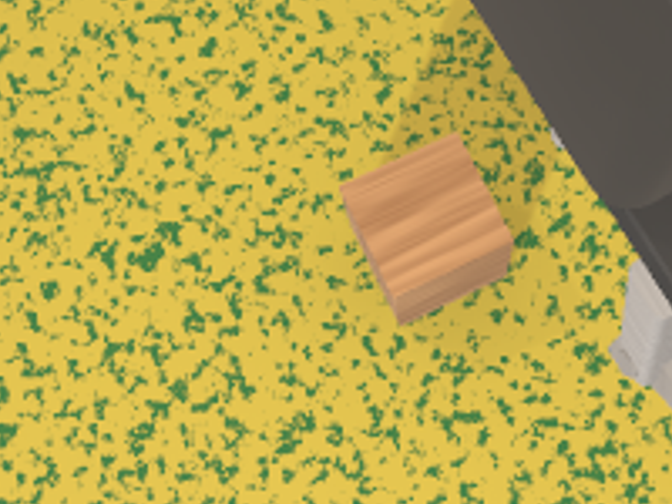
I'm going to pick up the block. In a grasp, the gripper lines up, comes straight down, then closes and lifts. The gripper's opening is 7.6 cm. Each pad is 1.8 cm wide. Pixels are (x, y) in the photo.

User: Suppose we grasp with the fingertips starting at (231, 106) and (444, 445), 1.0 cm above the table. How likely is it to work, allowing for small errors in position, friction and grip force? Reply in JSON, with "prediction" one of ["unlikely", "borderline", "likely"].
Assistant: {"prediction": "borderline"}
